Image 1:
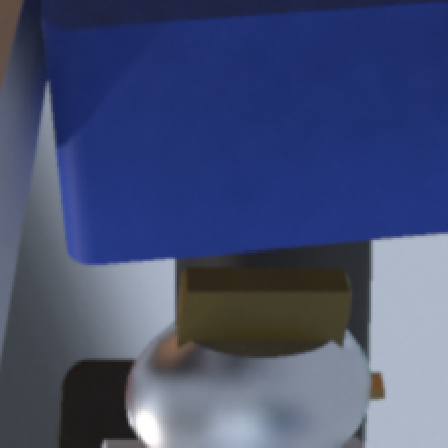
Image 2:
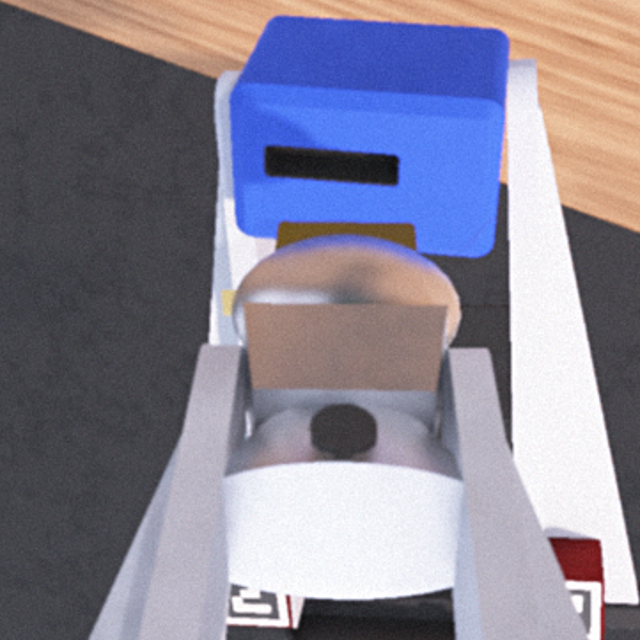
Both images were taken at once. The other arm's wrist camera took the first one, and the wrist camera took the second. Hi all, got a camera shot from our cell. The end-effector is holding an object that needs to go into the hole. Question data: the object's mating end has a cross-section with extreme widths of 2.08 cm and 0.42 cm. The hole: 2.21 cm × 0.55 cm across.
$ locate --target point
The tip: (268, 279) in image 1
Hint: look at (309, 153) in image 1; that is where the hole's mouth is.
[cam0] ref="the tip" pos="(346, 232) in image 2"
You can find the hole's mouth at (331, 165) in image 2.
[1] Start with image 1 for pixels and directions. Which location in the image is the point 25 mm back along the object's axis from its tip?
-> (245, 422)
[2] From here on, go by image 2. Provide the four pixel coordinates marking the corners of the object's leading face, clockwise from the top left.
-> (281, 220), (412, 222), (410, 244), (281, 243)
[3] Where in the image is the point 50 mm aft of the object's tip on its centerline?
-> (343, 464)
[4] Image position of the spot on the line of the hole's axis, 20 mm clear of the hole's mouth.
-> (311, 229)
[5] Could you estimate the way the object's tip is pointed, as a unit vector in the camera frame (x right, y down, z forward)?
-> [0.03, -0.56, 0.83]
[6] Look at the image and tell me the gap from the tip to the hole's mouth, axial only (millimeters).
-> 18.3 mm
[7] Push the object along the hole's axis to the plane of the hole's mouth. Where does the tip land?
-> (361, 174)
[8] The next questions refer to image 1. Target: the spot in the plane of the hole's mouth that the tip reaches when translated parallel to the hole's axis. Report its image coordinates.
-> (266, 164)
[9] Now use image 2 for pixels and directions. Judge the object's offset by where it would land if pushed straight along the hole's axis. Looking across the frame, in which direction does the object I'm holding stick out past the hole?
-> To the right.
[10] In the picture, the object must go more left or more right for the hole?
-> More left
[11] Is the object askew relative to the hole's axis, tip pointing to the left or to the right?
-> left
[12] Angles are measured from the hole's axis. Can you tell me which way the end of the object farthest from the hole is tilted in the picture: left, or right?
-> Right
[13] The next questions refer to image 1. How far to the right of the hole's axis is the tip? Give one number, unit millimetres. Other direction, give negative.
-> -5.0
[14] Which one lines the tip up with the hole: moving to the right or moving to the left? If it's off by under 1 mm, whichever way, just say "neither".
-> right
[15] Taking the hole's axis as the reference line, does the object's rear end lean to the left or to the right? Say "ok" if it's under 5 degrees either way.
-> left
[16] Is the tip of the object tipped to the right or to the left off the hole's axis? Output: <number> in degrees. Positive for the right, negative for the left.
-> 7
